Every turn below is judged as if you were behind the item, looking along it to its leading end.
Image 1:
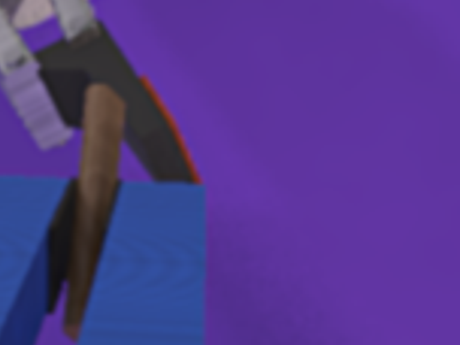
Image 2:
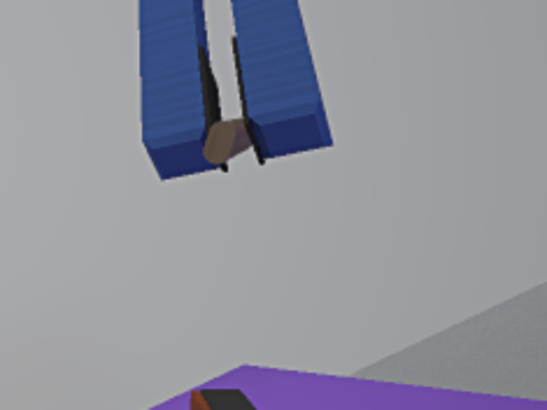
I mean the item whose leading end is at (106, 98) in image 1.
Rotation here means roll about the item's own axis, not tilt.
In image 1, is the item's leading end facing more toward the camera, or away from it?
away
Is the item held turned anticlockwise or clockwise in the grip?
anticlockwise
